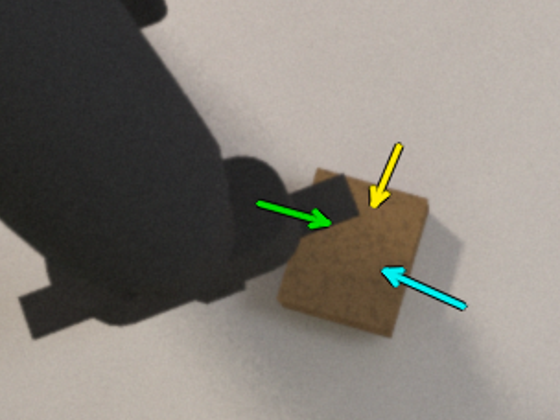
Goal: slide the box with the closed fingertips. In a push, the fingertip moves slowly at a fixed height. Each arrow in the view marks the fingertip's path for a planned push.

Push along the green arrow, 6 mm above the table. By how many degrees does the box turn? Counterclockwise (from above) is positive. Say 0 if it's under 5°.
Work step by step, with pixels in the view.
The push goes from (259, 203) to (327, 222).
In the view, it goes mostly right.
The center of mass is at (354, 254).
The push's line passes above the center of mass.
Pushing right, above the center of mass, turns it clockwise.
Answer: -17
